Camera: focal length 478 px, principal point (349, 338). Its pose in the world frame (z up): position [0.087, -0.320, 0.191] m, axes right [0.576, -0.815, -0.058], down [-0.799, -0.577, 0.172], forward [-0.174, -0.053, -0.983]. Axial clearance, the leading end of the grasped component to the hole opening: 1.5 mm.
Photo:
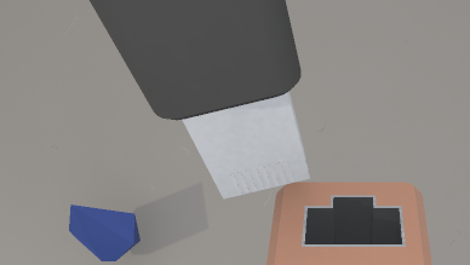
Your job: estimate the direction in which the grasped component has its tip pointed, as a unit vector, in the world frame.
[-0.42, -0.38, -0.83]
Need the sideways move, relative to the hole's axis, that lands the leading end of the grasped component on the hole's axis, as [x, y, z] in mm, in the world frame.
[1.9, -13.6, 5.7]
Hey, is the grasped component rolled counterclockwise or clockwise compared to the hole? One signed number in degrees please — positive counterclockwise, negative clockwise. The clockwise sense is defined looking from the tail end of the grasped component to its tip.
11
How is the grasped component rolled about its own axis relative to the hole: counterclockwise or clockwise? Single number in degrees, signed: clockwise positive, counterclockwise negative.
-11
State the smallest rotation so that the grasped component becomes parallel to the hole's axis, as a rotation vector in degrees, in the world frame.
[-3, 12, -4]
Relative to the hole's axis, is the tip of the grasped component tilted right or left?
Right
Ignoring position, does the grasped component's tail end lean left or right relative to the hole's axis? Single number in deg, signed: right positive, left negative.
-8
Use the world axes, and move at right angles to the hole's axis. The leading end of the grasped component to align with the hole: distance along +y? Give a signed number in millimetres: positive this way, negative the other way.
-13.6
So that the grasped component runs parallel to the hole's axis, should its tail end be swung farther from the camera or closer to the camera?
Farther
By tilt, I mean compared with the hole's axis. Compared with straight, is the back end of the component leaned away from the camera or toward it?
Toward the camera
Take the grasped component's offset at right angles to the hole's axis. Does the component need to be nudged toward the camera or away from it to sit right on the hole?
Toward it
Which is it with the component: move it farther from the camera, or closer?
Move it closer to the camera, 10.2 mm.
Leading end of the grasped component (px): (264, 171)
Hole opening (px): (353, 225)
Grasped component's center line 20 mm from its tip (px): (206, 19)
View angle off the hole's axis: 49°
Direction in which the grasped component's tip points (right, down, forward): [0.11, 0.41, 0.90]
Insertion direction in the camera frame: [0.00, 0.58, 0.81]
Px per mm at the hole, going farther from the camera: 5.5
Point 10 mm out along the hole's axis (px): (354, 154)
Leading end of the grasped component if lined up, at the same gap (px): (353, 216)
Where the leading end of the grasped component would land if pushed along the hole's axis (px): (265, 181)
